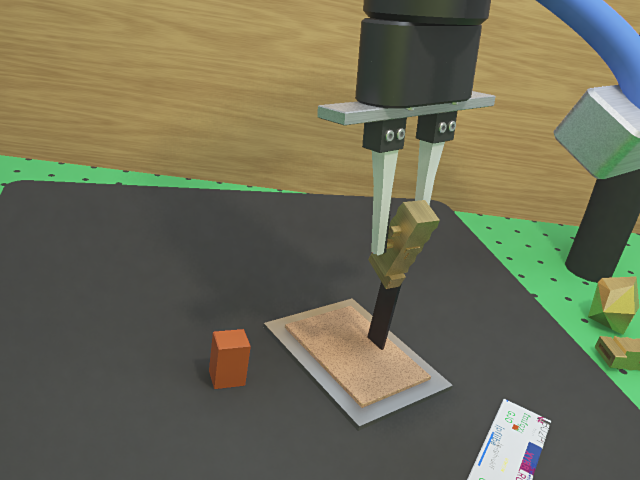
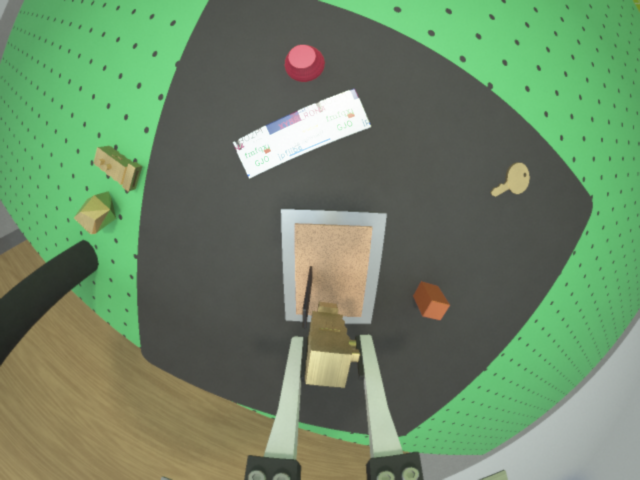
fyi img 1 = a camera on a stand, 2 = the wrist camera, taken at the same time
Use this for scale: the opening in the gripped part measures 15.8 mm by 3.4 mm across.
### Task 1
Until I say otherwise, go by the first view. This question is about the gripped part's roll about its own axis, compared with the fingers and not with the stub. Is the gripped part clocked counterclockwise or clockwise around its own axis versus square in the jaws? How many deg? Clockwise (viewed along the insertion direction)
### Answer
Clockwise, 10°
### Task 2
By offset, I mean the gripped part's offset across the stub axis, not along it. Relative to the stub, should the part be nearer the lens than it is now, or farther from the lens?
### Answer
Farther
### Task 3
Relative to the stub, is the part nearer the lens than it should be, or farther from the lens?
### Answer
Nearer
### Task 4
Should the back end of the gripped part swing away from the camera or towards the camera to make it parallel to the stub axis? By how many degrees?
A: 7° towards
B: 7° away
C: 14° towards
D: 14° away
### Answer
D
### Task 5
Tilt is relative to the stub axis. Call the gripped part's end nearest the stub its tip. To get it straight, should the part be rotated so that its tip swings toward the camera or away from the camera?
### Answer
Toward the camera
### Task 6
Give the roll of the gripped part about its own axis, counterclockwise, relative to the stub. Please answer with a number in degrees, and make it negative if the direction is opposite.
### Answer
-6
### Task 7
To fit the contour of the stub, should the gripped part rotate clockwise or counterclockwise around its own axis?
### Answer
Counterclockwise
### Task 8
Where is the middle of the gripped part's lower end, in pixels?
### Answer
(383, 272)
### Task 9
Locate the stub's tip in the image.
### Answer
(394, 271)
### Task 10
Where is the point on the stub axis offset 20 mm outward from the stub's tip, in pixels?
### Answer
(401, 243)
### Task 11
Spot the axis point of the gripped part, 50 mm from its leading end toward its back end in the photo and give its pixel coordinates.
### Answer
(419, 214)
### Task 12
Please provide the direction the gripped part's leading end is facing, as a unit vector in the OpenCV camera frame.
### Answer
[-0.30, 0.67, 0.68]
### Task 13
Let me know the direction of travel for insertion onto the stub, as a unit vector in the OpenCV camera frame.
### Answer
[-0.16, 0.87, 0.46]
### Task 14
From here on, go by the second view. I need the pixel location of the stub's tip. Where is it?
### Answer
(304, 319)
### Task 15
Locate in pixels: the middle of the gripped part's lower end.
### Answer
(325, 321)
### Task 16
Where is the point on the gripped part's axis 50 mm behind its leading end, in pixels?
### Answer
(328, 366)
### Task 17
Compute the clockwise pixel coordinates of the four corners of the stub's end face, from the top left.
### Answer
(303, 310), (305, 311), (305, 328), (303, 328)
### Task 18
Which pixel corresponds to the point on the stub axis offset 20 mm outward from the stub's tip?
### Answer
(300, 343)
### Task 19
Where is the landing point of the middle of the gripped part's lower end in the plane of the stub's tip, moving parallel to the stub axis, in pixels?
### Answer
(325, 317)
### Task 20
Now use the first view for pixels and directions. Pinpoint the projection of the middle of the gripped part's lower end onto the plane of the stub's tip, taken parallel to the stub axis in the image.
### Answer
(382, 278)
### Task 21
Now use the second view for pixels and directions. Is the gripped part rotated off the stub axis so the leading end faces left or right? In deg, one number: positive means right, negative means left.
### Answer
-1
